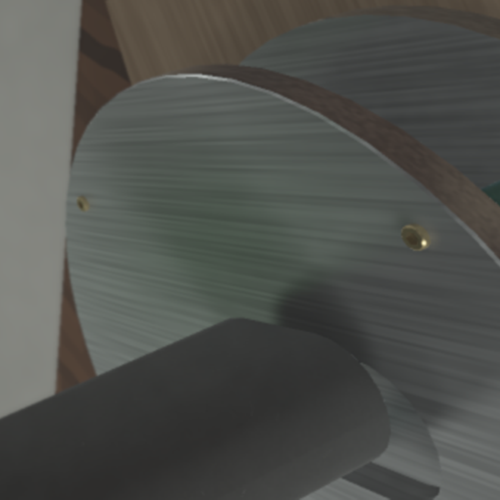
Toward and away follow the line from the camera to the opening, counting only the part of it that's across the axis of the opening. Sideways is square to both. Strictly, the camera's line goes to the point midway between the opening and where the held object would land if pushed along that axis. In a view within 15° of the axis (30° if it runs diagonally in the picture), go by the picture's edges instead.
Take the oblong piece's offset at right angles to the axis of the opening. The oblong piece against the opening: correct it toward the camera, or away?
away

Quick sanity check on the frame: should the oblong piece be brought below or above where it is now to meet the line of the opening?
Below

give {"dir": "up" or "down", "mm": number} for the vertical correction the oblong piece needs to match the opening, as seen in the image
{"dir": "down", "mm": 7.2}

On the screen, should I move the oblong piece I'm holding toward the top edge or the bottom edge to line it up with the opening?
bottom

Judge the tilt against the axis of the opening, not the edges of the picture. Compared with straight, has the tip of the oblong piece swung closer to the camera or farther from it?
farther

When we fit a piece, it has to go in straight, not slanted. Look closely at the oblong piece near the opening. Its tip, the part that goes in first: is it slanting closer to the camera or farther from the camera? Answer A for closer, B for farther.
B
